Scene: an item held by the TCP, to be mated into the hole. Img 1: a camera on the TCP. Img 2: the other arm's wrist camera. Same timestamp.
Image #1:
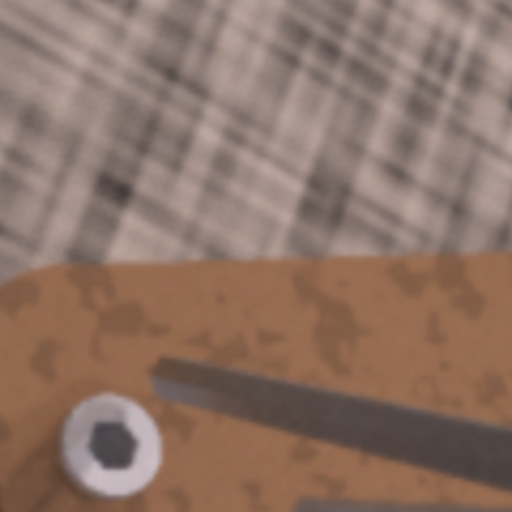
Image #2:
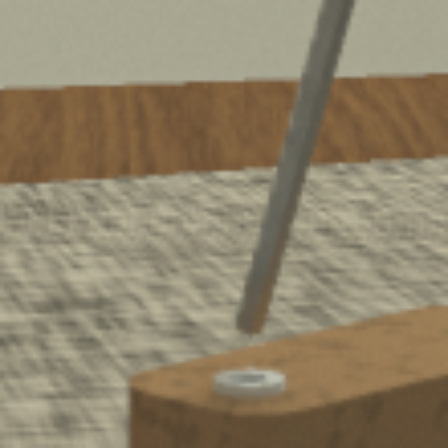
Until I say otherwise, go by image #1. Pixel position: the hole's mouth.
[113, 445]

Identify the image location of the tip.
[169, 377]

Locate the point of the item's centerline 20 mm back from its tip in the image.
[287, 405]

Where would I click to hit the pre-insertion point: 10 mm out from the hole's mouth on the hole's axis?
[163, 411]

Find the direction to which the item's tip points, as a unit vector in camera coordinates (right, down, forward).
[-0.44, -0.24, 0.87]

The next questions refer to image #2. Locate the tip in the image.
[248, 328]

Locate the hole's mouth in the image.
[249, 377]

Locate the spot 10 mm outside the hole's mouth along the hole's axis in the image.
[250, 289]

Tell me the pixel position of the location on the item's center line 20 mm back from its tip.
[291, 171]

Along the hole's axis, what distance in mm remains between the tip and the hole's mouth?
4.4 mm

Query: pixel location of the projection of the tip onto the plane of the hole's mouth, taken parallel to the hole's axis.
[247, 366]

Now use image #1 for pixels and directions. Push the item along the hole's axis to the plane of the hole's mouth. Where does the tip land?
[147, 393]

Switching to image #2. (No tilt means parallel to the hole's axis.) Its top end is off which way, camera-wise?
Toward the camera.

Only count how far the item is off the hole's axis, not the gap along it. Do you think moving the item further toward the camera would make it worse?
No

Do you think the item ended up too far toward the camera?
No

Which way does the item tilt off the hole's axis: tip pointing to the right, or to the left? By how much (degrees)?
12° left

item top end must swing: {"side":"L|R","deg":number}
{"side":"L","deg":12}

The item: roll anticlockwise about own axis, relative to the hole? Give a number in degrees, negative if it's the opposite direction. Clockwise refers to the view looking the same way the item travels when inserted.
-8

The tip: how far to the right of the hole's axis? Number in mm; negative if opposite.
-0.2

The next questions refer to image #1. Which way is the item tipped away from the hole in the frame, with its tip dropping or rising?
rising

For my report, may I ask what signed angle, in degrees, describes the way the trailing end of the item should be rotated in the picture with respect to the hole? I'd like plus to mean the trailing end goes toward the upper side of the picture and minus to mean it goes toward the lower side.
+20°

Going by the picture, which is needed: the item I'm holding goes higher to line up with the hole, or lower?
lower

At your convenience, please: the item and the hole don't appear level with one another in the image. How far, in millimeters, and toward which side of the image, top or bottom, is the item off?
Toward the top, 4.3 mm

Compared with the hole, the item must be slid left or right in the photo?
Left
